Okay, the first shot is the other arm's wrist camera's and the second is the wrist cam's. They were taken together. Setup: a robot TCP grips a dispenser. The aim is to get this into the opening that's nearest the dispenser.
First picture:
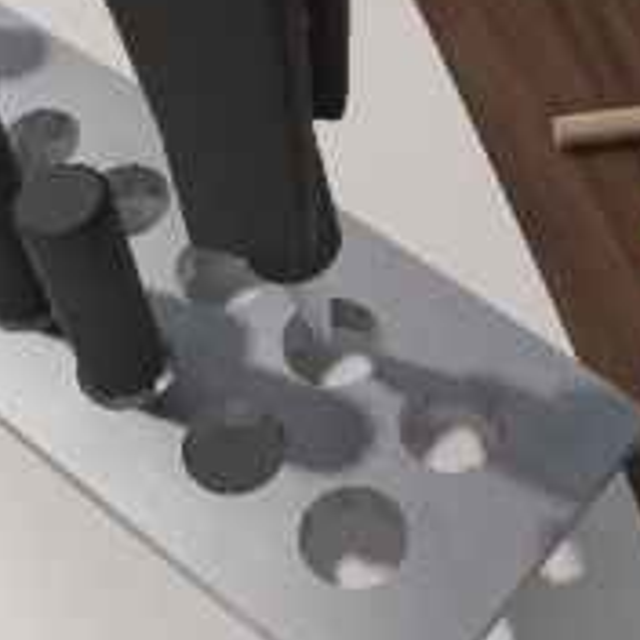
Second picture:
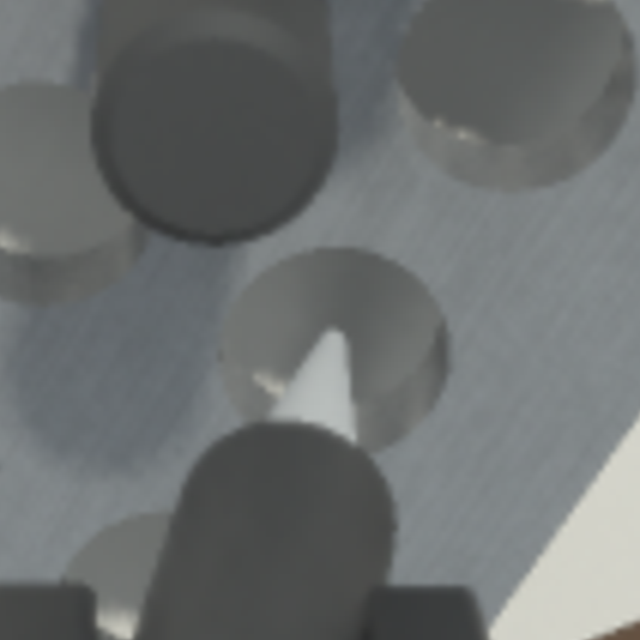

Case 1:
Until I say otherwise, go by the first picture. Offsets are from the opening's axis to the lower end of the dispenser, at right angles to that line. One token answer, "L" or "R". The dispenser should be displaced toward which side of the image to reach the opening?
R
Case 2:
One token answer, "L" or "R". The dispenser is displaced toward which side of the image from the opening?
L
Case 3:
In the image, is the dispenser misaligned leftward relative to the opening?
Yes
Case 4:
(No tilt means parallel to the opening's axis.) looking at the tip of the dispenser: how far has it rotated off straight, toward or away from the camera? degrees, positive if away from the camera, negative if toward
+6°
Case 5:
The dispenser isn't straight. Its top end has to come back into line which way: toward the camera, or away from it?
away
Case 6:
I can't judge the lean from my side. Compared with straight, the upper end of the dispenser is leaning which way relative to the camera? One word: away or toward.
toward
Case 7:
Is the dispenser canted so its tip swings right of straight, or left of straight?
Right
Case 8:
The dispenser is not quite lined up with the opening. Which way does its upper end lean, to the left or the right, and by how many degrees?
To the left, 5°
